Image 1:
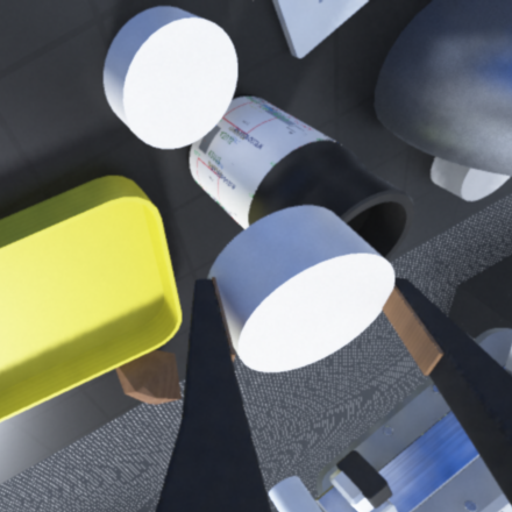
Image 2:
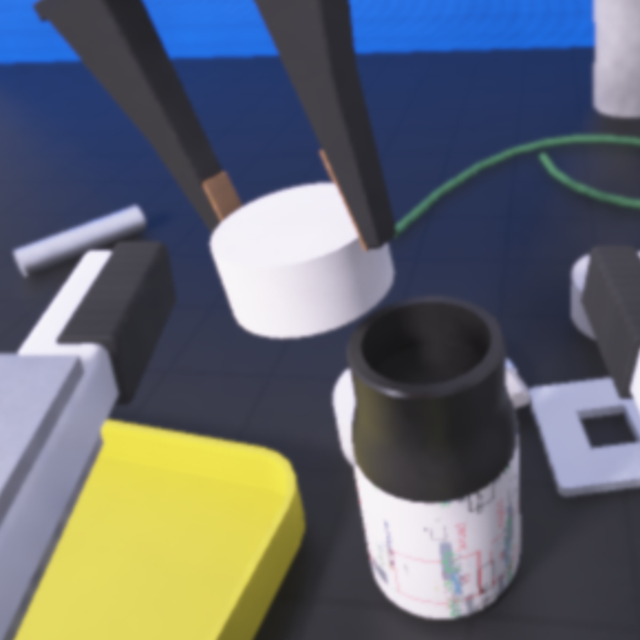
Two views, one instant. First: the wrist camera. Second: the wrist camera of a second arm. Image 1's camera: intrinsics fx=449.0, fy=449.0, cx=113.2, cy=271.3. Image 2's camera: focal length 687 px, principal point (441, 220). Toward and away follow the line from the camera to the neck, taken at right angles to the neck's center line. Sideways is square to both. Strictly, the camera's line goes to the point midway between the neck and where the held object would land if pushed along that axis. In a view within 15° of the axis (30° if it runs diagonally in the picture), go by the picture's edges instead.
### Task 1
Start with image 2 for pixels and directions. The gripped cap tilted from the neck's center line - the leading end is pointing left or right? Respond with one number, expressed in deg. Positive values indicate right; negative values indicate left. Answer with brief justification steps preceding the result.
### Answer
Leading end at (314, 287)
20 mm back along its center line: (299, 232)
If it were straight, that would be at (304, 232)
The difference has a component of 5.6 px left
At about 3.39 px/mm, that's 5.6 / 3.39 = 1.7 mm
Its back end leans asin(1.7 / 20) = 5° that way, so its leading end points right
Answer: 5

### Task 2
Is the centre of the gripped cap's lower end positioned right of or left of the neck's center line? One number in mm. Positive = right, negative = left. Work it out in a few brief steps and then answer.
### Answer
Leading end at (314, 287), neck at (425, 340)
Gap along the axis ≈ 3.4 mm
Pushed straight on, it lands at (316, 296)
Its miss has a component of 101.9 px left
Scale that way ≈ 3.36 px/mm
Offset = 101.9 / 3.36 = 30.3 mm
Answer: -30.3

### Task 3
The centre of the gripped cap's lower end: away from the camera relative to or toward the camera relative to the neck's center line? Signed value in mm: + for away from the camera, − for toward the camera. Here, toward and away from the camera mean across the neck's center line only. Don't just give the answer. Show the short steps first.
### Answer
Image 2: leading end at (314, 287), neck at (425, 340)
Image 1: leading end at (274, 268), neck at (363, 245)
Let g be the gap along the axis, d the offset away from image 2's camera, and s the offset to the right in image 2
s ≈ -30.3 mm
In image 2 it looks 19.6 mm out along the axis: 0.78 g + 0.62 d + 0.06 s = 19.6
In image 1 it looks -14.8 mm out along the axis: 0.87 g - 0.48 d + 0.11 s = -14.8
Solving: g = 3.5 mm, d = 30.2 mm
Answer: 30.2
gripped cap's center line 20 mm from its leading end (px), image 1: (308, 310)
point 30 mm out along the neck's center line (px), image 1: (431, 297)
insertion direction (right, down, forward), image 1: [-0.35, -0.61, 0.71]
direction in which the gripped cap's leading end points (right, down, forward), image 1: [-0.27, -0.65, 0.71]
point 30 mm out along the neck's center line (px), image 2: (417, 249)
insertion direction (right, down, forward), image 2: [0.06, 0.88, 0.48]
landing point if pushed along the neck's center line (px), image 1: (268, 262)

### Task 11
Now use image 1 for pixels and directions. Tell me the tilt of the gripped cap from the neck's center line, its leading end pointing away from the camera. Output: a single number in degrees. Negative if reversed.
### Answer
2

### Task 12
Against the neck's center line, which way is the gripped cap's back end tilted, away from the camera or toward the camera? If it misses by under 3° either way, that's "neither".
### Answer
neither
